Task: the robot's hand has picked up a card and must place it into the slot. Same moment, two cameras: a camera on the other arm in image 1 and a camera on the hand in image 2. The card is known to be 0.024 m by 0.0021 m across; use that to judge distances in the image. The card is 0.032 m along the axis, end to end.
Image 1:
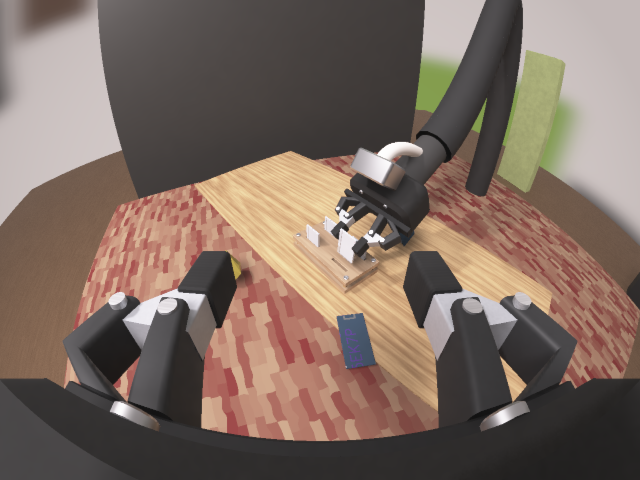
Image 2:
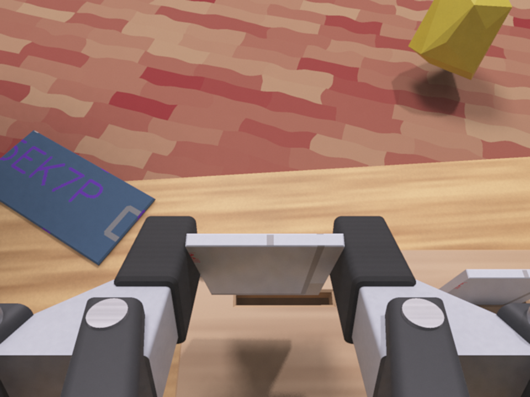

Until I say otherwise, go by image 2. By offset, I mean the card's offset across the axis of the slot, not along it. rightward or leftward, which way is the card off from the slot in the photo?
leftward
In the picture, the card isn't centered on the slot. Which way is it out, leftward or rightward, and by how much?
Leftward, 4.9 mm
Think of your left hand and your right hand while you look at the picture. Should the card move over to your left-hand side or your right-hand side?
It should move over to the right-hand side.
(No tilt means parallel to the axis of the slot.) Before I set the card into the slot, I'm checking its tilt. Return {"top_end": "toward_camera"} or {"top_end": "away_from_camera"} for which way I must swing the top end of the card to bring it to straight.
{"top_end": "away_from_camera"}
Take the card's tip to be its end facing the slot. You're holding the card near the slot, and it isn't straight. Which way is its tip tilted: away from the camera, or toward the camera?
away
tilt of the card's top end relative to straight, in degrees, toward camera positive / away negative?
+3°
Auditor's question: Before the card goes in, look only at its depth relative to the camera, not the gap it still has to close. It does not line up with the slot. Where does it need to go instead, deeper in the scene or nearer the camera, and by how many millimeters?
Deeper in the scene, 2.8 mm
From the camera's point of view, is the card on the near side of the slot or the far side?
The near side.
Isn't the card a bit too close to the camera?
Yes
